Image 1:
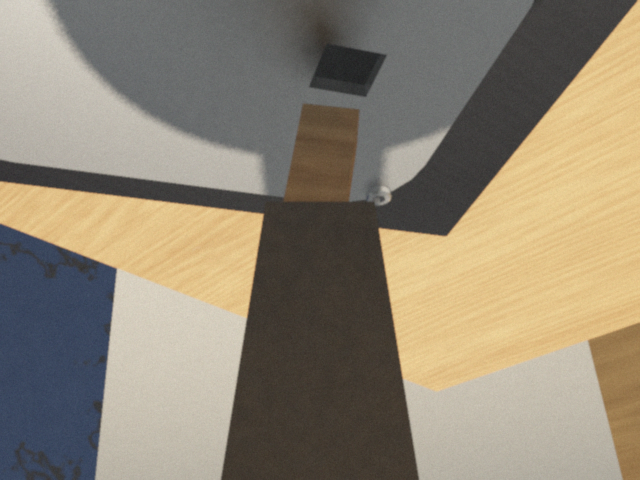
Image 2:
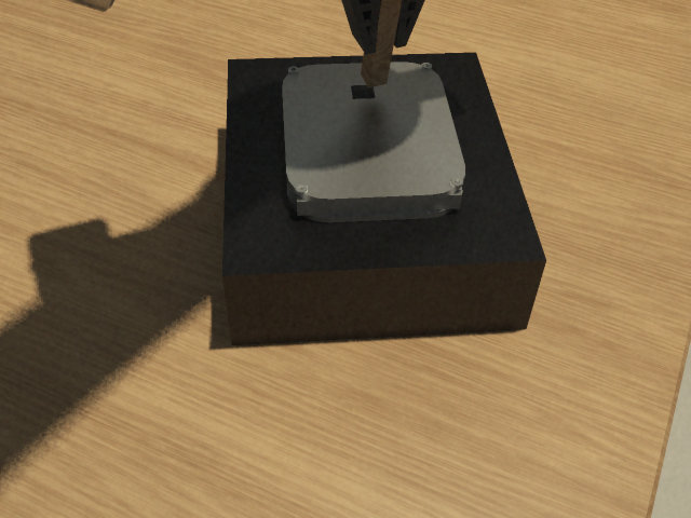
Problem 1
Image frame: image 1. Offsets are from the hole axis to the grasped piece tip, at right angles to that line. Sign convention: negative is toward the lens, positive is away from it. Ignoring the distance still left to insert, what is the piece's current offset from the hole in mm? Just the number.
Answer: 3
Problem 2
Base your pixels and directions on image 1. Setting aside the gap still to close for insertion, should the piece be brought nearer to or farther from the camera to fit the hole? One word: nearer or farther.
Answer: nearer
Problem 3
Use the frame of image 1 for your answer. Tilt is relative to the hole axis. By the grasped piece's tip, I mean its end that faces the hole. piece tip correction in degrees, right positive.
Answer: -11
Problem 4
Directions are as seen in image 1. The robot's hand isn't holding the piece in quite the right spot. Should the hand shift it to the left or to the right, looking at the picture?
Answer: It should shift it to the right.
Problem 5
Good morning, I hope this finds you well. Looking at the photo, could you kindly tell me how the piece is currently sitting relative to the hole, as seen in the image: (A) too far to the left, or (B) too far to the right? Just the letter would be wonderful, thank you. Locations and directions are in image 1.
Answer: A
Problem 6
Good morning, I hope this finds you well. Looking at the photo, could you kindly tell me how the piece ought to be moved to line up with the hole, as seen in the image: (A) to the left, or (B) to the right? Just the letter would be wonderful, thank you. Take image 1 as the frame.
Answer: B
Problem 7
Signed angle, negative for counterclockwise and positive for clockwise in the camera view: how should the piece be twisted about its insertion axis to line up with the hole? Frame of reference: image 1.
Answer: 17°
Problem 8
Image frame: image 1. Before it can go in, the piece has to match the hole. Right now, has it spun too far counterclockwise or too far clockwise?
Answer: counterclockwise
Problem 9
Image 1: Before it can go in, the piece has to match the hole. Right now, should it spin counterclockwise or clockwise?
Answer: clockwise
